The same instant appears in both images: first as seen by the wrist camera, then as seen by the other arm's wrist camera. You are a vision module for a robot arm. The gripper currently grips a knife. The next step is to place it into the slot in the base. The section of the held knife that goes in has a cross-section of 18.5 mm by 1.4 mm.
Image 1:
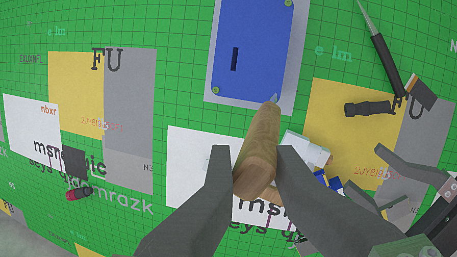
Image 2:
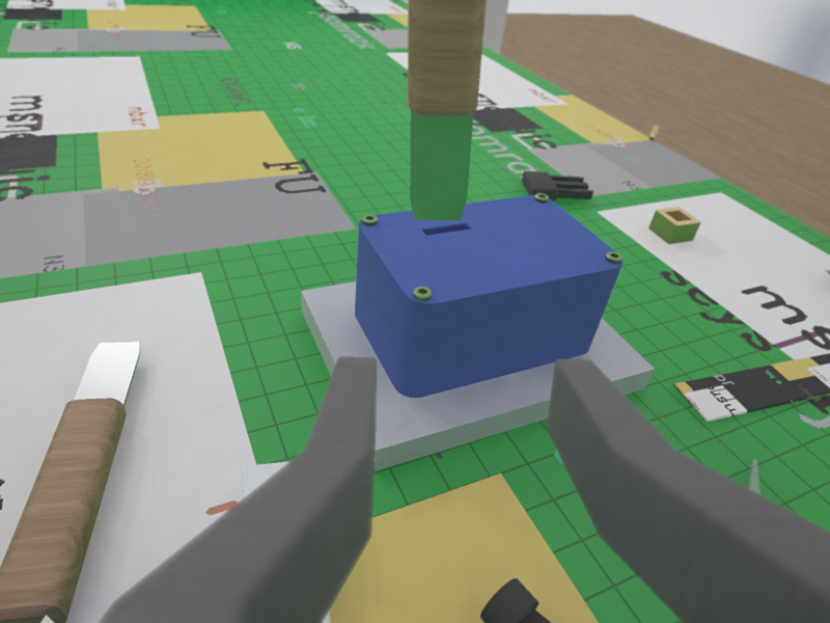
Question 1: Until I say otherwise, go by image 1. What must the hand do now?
Tilt the knife's rear end 4.8° toward the top of the picture, pivoting on its tip. Roll it 25.0° anticlockwise, as seen from its rear end. Move the knife 34 mm to the left and 31 mm toward the top of the picture. Then guide it straight in.
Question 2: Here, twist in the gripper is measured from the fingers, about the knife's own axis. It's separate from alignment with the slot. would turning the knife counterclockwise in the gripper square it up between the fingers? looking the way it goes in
yes
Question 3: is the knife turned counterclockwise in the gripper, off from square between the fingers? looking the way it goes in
no
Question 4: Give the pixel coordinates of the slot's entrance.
[234, 59]
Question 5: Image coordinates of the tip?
[270, 100]
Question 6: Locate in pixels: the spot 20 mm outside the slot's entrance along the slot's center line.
[230, 59]
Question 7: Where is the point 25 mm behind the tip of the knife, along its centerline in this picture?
[267, 109]
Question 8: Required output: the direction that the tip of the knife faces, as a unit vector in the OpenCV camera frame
[0.21, -0.35, 0.91]
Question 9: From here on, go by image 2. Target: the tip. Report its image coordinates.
[437, 219]
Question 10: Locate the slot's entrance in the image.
[447, 228]
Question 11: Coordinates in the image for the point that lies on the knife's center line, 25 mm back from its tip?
[440, 148]
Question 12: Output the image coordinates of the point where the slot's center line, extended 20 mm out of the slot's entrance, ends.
[454, 185]
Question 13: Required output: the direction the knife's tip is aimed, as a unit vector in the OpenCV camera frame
[-0.01, 0.77, 0.63]
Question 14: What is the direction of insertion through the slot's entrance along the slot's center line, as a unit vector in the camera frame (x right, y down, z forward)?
[-0.10, 0.78, 0.62]
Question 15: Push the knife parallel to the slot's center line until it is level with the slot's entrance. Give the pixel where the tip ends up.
[427, 289]
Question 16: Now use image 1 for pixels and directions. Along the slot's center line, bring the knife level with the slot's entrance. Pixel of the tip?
[270, 94]
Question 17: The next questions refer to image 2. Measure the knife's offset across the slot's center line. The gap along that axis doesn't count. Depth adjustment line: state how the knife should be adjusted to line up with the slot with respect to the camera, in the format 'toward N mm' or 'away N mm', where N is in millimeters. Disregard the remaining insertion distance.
away 46 mm
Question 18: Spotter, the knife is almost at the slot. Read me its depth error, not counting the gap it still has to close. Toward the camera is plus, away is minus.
+46 mm
